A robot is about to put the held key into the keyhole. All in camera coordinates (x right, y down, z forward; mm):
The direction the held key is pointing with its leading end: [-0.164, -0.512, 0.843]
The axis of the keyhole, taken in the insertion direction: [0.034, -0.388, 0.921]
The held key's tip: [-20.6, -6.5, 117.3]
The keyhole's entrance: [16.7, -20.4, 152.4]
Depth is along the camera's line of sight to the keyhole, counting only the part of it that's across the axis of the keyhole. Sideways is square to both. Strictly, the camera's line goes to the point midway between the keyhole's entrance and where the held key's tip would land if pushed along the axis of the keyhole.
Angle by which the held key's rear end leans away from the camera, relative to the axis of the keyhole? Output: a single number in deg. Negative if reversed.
7
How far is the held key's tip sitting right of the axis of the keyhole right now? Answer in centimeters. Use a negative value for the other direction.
-3.6
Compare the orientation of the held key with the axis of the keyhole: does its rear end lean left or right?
right
